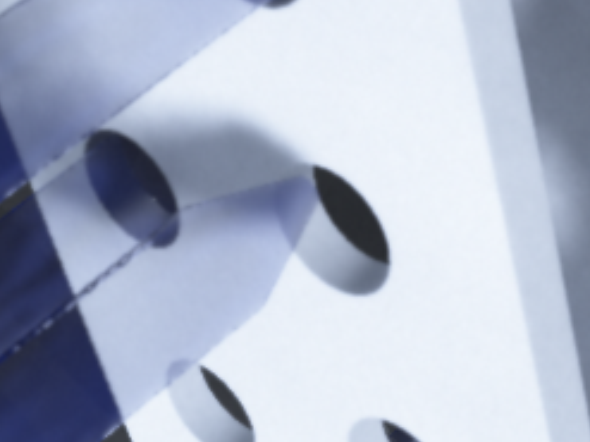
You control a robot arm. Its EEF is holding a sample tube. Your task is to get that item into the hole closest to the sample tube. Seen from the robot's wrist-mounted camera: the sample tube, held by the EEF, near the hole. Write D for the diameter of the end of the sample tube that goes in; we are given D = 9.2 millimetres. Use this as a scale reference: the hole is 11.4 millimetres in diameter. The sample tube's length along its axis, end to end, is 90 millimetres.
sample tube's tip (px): [308, 189]
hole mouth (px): [331, 231]
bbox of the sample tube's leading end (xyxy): [297, 175, 319, 202]
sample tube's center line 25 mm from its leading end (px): [45, 402]
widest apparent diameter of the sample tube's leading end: 32 px
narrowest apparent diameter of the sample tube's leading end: 13 px
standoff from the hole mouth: 1.6 mm
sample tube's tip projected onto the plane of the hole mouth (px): [323, 177]
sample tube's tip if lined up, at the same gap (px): [317, 242]
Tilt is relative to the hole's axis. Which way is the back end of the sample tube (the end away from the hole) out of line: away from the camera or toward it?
Away from the camera
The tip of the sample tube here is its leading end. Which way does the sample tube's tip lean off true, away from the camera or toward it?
Toward
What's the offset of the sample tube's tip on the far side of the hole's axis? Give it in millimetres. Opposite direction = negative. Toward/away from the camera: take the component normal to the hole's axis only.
-3.2
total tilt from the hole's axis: 12 degrees
